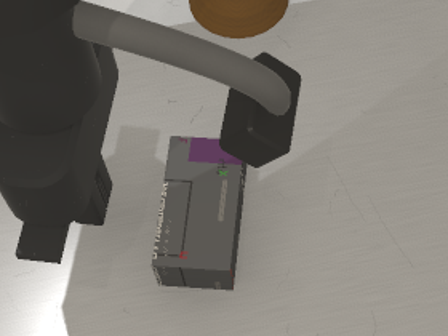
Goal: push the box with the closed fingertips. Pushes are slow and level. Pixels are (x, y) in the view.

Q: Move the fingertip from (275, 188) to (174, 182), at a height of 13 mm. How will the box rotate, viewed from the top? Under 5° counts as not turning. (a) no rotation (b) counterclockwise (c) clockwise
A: b
